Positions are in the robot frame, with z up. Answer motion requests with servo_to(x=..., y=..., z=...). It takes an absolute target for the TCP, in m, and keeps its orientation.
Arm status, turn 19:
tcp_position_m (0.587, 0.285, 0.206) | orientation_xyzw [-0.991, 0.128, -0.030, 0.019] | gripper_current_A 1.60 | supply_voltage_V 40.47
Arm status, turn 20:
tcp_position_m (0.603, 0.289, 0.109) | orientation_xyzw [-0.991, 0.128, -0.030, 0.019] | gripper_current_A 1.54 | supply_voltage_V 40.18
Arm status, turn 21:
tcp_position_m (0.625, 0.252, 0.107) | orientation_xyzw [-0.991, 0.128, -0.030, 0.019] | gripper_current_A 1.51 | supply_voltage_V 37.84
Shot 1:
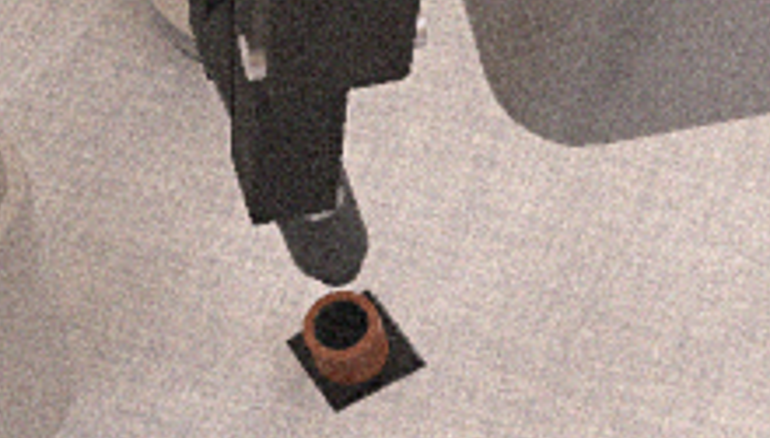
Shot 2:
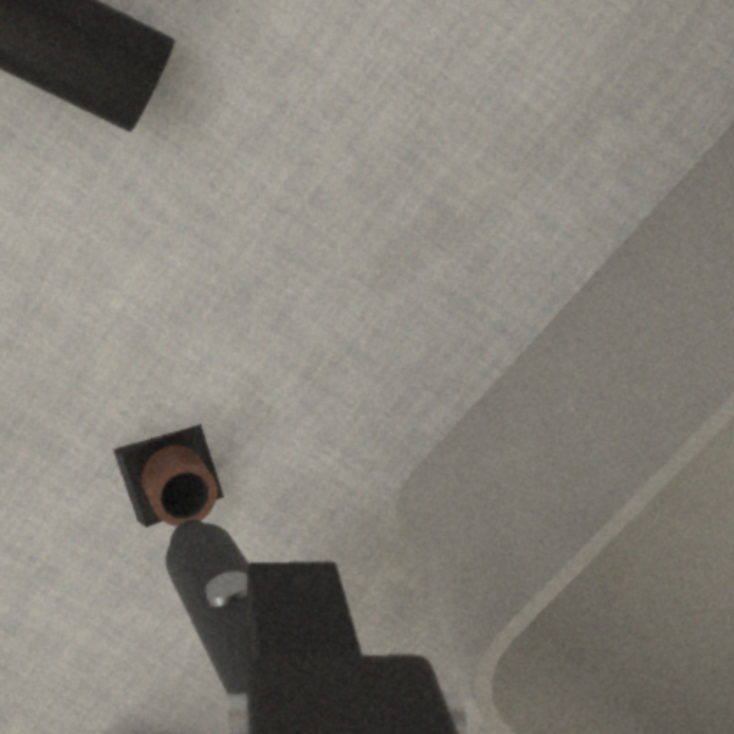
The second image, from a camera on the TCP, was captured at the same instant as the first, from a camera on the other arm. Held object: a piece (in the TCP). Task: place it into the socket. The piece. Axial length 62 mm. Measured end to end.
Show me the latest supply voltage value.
37.84 V
